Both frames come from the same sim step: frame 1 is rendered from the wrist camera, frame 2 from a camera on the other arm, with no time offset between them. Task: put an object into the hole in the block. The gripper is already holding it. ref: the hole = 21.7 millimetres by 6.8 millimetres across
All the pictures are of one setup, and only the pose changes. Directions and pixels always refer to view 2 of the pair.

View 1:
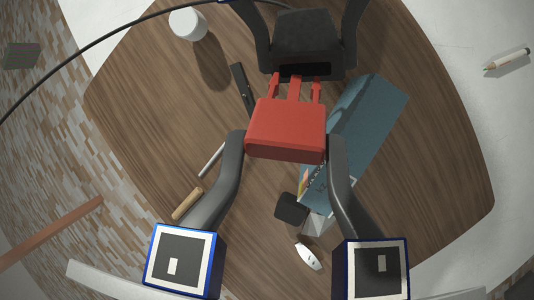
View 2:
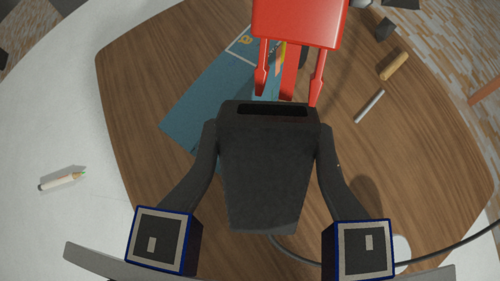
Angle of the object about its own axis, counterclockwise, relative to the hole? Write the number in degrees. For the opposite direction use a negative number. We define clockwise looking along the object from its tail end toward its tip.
-7.9
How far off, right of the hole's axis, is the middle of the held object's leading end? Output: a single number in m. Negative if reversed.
+0.0038
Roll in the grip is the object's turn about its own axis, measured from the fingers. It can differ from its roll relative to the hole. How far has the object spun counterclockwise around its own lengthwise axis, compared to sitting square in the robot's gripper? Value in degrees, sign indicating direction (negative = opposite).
0.0
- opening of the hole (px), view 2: [272, 109]
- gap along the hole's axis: 0.0032 m

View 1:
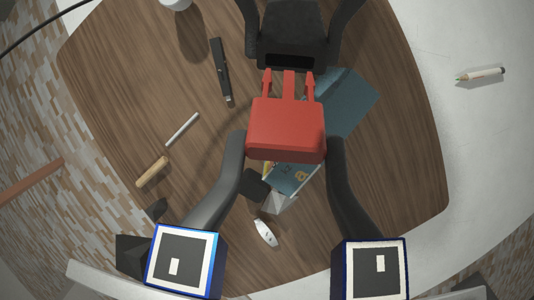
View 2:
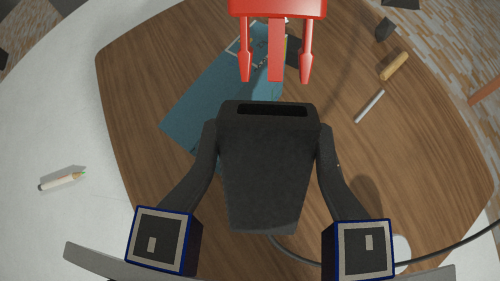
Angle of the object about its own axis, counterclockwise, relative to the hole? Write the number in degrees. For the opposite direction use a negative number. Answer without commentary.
0.0
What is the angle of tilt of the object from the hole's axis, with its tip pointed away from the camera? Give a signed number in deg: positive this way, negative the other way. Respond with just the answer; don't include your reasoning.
0.0
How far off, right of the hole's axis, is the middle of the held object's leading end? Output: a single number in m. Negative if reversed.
+0.0003
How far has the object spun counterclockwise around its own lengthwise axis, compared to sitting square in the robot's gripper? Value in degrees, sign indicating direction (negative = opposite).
-3.4
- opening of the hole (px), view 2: [272, 109]
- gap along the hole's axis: 0.0104 m
